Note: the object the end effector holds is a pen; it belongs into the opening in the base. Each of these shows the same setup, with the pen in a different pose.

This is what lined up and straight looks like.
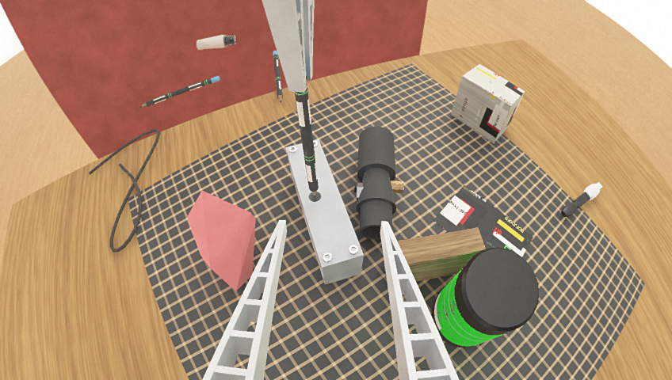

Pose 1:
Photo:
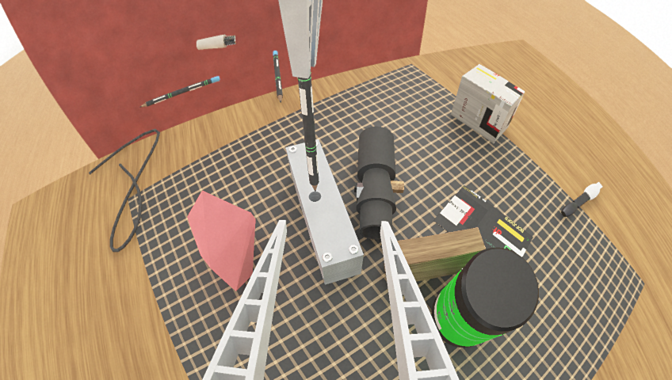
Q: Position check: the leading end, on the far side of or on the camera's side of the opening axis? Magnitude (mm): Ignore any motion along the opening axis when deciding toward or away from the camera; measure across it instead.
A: Far side, 1.4 mm

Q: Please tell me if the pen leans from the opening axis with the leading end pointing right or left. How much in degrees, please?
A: Left, 1 degree

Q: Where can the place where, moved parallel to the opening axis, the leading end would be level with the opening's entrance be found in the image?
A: (315, 194)

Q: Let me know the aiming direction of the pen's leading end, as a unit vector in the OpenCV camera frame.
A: [0.01, 0.60, 0.80]

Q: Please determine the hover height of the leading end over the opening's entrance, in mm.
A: 4.8 mm

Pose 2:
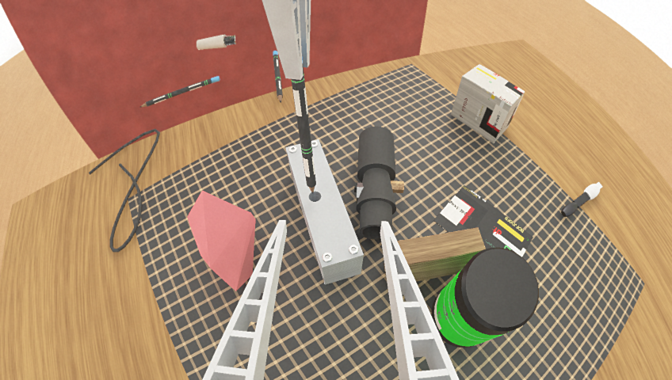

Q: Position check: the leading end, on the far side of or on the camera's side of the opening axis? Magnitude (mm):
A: Far side, 0.8 mm

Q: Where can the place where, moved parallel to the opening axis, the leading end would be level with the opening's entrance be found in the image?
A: (313, 195)

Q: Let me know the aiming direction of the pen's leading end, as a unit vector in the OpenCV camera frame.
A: [0.03, 0.61, 0.79]

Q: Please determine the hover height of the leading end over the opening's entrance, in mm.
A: 3.5 mm

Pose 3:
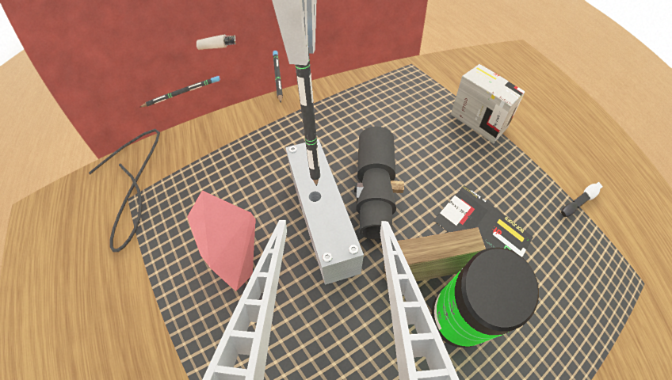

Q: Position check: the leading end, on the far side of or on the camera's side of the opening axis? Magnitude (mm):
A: Camera's side, 3.1 mm

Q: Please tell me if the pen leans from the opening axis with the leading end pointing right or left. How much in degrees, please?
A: 0 degrees

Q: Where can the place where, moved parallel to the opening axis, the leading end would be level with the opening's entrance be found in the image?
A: (318, 199)

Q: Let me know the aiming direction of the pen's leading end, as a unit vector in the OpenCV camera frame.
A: [0.02, 0.57, 0.82]

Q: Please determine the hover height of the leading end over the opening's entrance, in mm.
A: 18.2 mm

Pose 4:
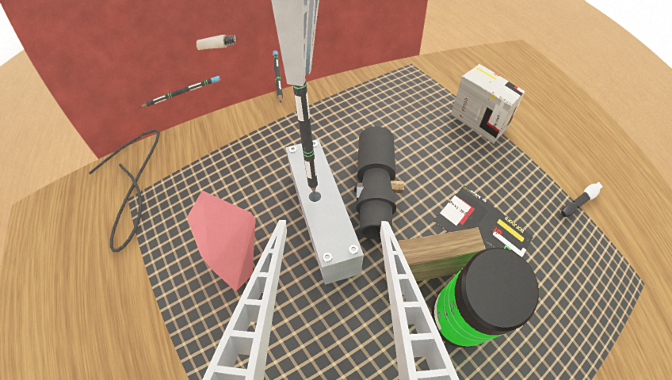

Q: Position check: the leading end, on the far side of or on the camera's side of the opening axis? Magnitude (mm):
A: Far side, 0.4 mm

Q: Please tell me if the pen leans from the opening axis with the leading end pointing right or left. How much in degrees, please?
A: 0 degrees

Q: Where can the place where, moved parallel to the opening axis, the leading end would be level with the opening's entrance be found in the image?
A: (314, 196)

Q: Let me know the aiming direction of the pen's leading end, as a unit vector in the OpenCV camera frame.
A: [0.02, 0.57, 0.82]

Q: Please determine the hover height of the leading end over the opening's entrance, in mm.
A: 4.0 mm

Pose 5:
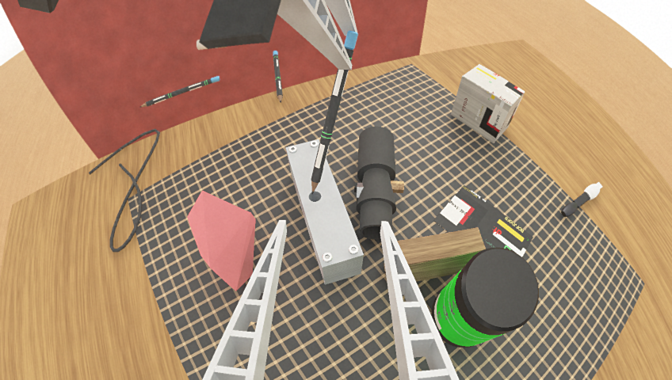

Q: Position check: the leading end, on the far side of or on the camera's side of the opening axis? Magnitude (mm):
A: Far side, 0.7 mm

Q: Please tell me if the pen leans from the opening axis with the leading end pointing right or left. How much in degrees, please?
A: Left, 19 degrees

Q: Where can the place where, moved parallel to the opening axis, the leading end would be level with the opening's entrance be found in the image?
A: (312, 196)

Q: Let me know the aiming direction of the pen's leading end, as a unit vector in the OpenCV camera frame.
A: [-0.24, 0.87, 0.44]

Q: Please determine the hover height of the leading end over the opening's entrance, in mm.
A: 2.8 mm

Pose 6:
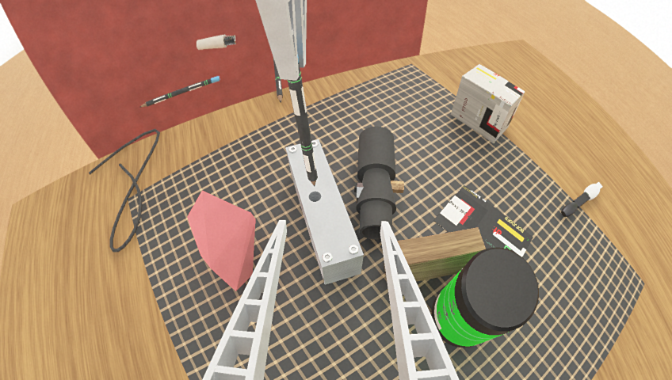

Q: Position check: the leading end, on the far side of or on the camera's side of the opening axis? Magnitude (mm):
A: Far side, 1.8 mm

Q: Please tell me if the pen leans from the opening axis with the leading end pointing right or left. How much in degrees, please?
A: Right, 2 degrees

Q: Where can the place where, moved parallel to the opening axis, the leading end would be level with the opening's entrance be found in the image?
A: (315, 194)

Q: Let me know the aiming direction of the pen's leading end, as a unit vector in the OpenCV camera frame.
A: [0.05, 0.52, 0.85]

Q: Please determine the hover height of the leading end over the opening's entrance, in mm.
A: 11.1 mm

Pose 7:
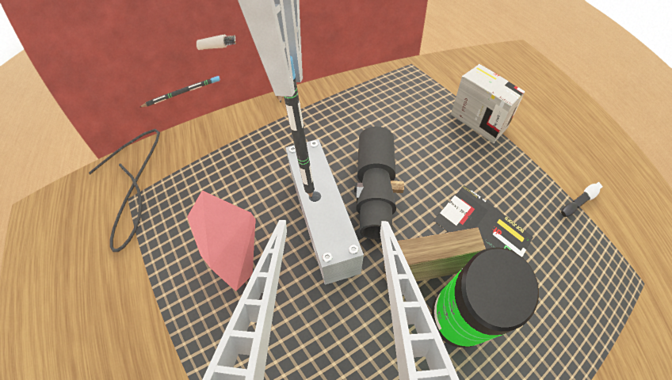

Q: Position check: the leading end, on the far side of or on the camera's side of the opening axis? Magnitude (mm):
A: Camera's side, 6.7 mm

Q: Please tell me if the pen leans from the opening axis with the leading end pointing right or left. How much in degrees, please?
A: Right, 1 degree

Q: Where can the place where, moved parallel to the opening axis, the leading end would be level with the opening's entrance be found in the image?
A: (312, 204)

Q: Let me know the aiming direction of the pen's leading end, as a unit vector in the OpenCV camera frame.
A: [0.03, 0.51, 0.86]

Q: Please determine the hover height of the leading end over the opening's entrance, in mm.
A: 9.5 mm
